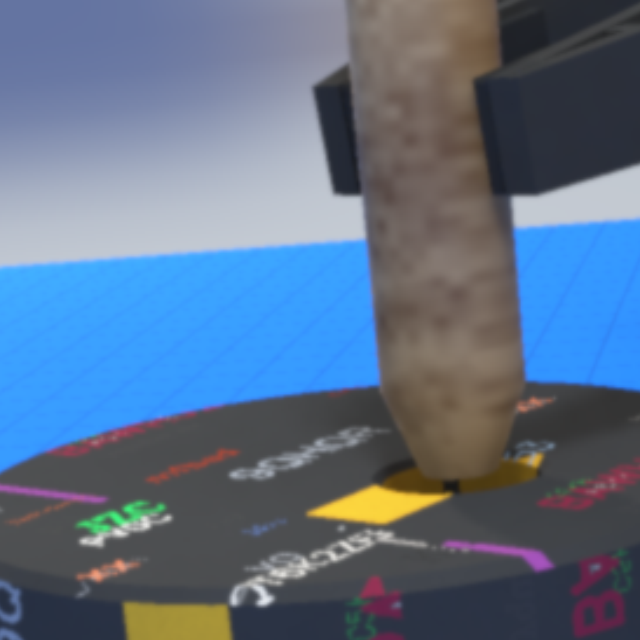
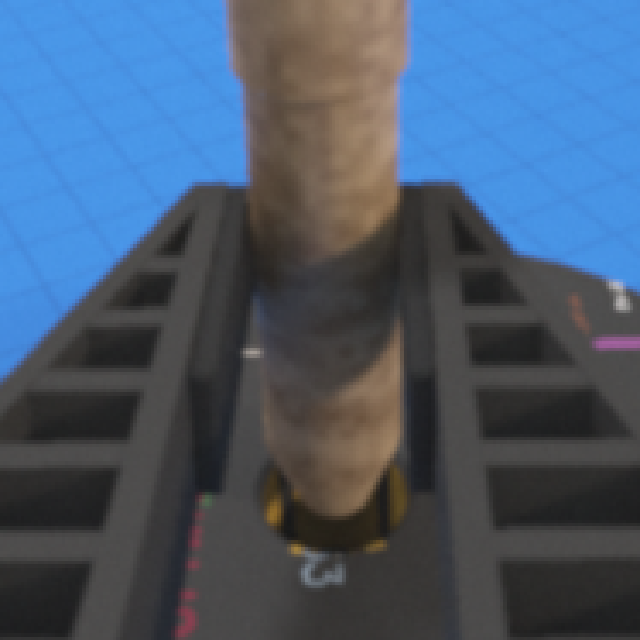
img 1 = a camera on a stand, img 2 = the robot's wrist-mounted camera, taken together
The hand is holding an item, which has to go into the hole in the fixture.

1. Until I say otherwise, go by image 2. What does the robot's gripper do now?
It's lined up and straight, so guide it straight in.
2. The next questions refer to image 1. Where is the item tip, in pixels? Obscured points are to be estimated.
(460, 469)
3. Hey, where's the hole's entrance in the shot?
(460, 471)
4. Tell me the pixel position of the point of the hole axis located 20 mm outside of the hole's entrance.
(444, 296)
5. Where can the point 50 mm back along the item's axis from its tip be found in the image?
(421, 19)
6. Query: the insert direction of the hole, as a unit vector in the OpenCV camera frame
[0.11, 0.97, 0.23]
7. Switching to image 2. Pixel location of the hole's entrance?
(334, 489)
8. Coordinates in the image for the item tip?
(334, 488)
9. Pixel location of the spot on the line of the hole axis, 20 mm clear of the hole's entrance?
(330, 365)
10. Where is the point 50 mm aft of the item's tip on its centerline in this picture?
(322, 145)
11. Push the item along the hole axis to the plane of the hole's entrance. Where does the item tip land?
(334, 489)
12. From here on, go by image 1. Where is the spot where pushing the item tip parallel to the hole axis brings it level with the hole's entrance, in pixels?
(460, 471)
